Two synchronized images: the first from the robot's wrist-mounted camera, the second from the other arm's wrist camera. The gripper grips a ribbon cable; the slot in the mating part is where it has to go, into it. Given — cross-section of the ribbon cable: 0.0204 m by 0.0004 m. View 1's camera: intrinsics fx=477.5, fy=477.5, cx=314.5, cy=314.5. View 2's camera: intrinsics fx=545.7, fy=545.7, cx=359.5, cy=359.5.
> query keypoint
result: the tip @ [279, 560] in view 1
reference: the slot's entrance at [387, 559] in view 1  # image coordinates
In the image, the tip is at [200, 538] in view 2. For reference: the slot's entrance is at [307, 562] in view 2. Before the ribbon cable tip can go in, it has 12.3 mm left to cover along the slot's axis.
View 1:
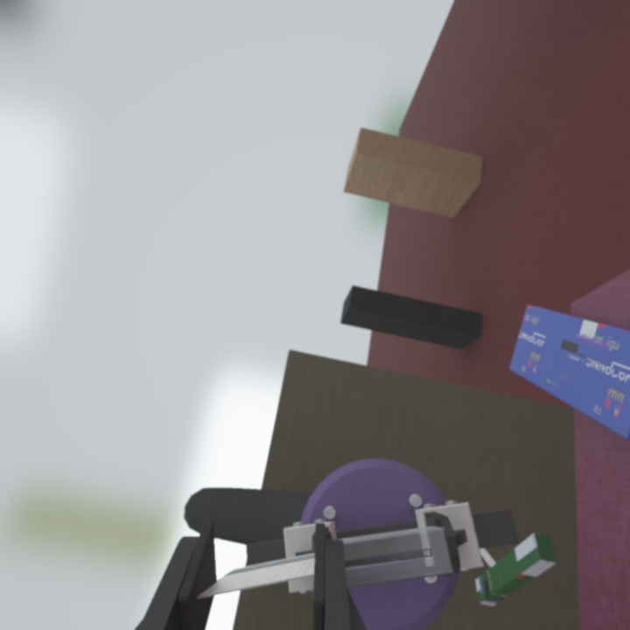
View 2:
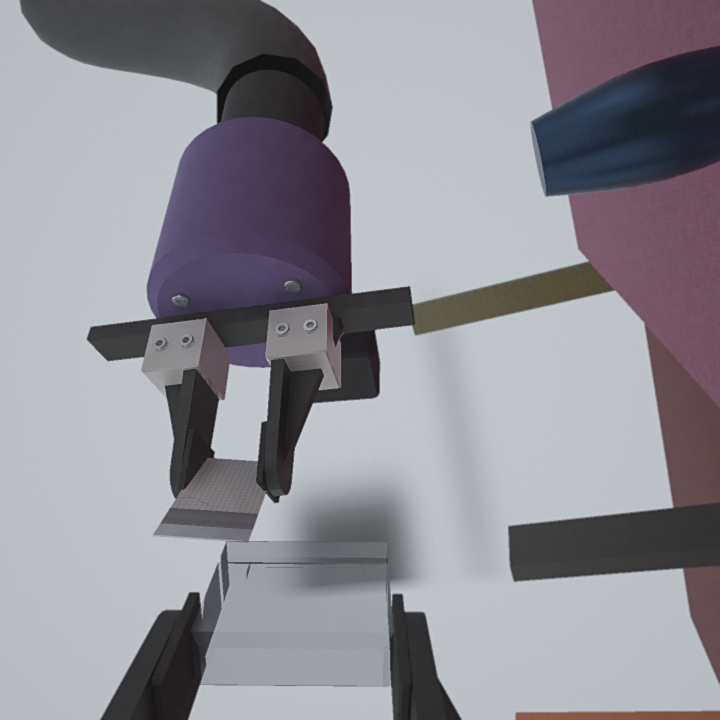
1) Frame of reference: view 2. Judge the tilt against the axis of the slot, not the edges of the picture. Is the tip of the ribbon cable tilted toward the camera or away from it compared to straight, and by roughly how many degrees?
Away from the camera, 2.3°

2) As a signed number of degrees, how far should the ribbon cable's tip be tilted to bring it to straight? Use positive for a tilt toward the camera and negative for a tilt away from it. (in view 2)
+2.3°

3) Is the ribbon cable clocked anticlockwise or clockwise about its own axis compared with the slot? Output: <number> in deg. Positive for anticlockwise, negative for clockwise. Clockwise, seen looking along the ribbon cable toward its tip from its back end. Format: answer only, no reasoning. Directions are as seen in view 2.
2.9

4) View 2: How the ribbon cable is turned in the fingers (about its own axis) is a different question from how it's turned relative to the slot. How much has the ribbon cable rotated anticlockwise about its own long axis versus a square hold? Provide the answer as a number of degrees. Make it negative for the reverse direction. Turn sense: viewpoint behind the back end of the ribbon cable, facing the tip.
11.5

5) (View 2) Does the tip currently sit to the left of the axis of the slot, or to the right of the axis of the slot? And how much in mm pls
22 mm left

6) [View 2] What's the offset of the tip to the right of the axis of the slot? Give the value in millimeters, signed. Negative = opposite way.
-22

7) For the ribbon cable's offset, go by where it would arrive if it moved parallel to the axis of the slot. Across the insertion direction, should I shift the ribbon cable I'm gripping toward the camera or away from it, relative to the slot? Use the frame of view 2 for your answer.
I should shift it toward the camera.
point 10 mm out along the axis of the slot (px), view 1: [389, 562]
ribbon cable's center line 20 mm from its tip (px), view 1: [265, 574]
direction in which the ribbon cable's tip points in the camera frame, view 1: [0.06, 0.36, 0.93]
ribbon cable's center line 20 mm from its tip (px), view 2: [225, 488]
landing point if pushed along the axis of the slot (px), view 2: [182, 577]
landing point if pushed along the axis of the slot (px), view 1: [287, 556]
